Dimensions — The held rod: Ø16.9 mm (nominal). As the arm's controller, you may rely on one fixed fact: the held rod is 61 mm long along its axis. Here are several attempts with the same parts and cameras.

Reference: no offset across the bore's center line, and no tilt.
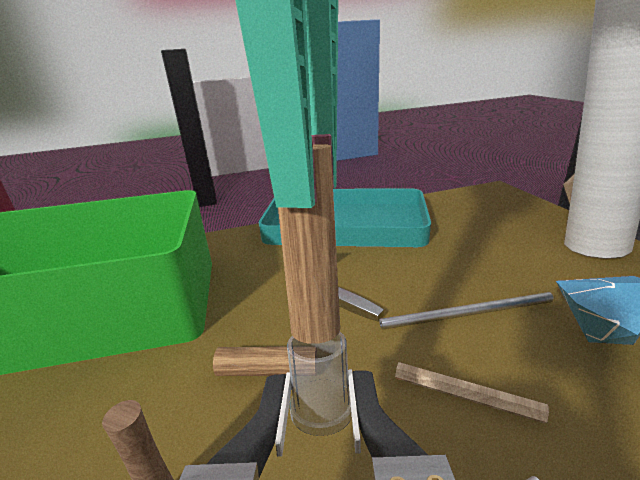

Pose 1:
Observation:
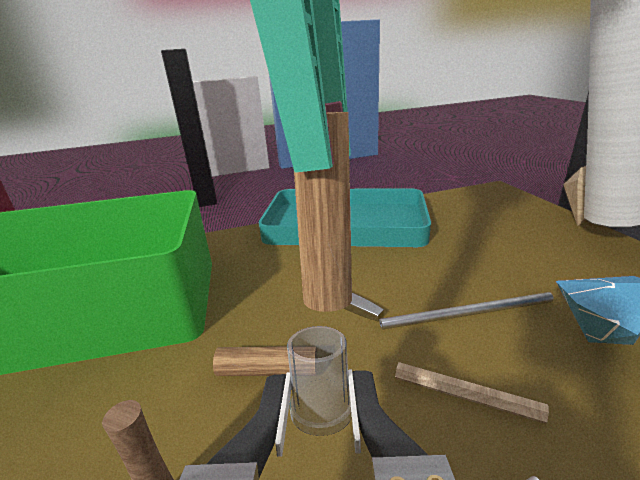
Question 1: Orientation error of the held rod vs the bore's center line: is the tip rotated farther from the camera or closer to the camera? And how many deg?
0 degrees
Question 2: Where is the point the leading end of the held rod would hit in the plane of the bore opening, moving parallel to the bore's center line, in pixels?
(329, 334)
